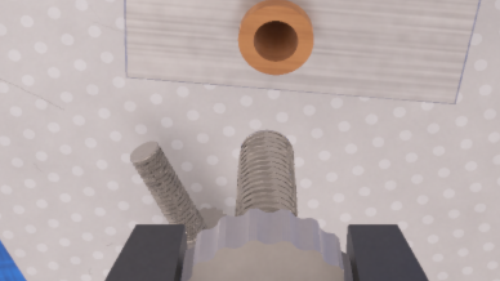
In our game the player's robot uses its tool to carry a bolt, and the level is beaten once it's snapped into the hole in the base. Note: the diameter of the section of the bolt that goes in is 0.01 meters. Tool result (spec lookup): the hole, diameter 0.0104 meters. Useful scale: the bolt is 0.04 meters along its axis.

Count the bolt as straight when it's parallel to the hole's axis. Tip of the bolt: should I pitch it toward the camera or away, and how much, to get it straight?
Toward, 2°

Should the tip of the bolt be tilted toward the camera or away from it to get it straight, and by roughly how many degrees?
Toward the camera, 2°

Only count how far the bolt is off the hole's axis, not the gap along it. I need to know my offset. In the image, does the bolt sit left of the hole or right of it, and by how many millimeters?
Left of it, 1.0 mm

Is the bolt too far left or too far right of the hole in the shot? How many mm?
Left, 1.0 mm

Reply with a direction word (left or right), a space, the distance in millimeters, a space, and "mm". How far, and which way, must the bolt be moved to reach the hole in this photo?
right 1.0 mm

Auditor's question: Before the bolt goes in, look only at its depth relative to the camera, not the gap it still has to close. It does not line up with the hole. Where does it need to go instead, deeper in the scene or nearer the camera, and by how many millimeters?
Nearer the camera, 2.2 mm

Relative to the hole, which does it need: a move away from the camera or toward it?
toward

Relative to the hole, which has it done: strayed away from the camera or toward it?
away
